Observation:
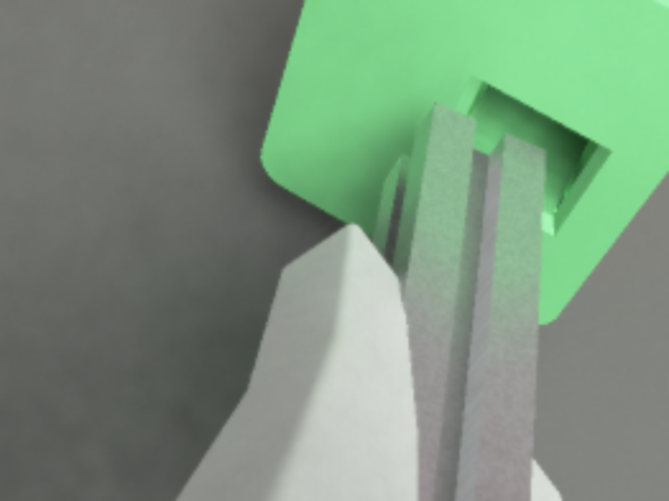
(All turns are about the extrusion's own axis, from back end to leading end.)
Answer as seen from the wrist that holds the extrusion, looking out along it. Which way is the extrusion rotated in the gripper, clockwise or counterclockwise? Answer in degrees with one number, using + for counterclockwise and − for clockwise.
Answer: 27
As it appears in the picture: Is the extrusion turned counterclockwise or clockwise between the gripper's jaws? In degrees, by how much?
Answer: 27° counterclockwise
